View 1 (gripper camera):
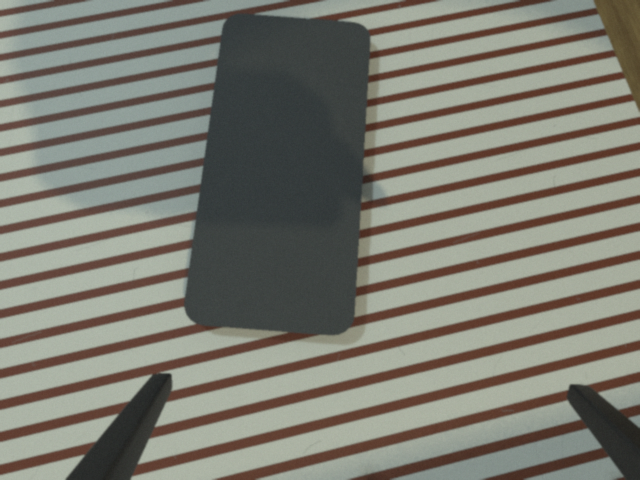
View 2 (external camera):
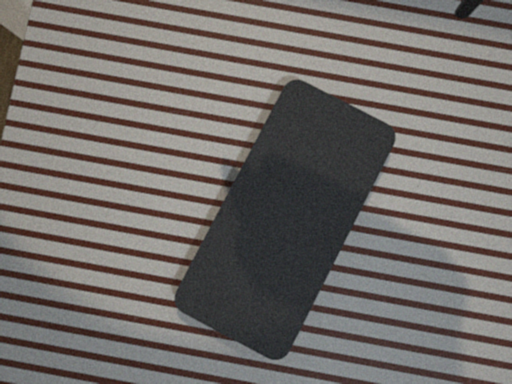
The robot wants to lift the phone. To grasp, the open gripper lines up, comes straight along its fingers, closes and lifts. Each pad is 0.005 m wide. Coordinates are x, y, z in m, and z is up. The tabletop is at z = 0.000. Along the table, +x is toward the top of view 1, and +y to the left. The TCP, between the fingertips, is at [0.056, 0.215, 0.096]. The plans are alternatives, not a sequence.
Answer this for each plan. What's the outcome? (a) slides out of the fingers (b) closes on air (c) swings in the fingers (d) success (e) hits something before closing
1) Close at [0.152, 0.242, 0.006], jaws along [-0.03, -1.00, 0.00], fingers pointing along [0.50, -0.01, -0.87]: d
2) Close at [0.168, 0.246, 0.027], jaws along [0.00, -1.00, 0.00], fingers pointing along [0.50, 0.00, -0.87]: b
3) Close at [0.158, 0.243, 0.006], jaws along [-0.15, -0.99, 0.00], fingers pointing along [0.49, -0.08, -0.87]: d
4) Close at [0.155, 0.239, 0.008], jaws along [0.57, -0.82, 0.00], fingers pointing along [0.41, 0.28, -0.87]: e
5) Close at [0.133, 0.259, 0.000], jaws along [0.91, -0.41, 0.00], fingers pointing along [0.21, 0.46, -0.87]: e
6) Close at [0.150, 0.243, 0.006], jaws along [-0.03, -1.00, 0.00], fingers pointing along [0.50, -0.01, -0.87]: d
